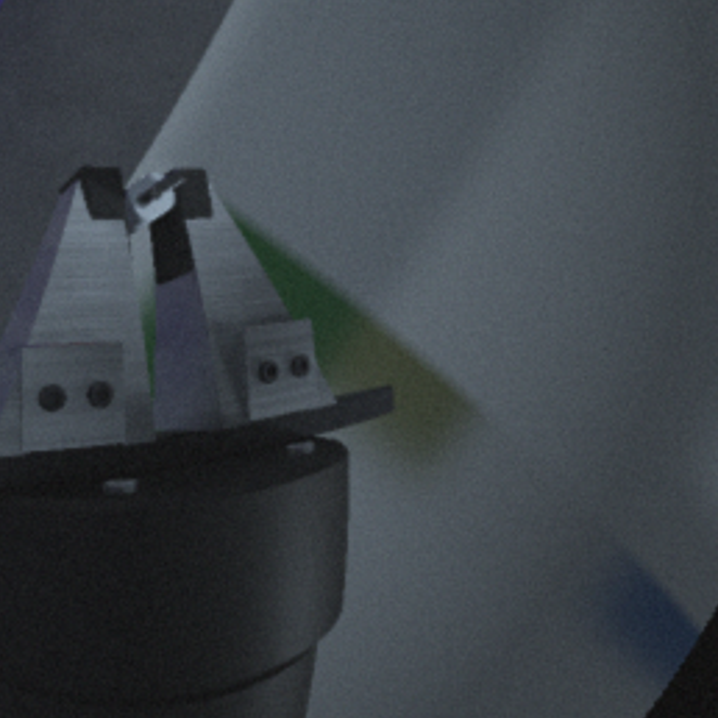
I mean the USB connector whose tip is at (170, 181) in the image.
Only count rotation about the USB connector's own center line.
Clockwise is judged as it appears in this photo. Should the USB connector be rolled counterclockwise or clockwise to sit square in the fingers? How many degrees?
clockwise, 28 deg
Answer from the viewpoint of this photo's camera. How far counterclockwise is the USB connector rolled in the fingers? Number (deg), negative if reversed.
28
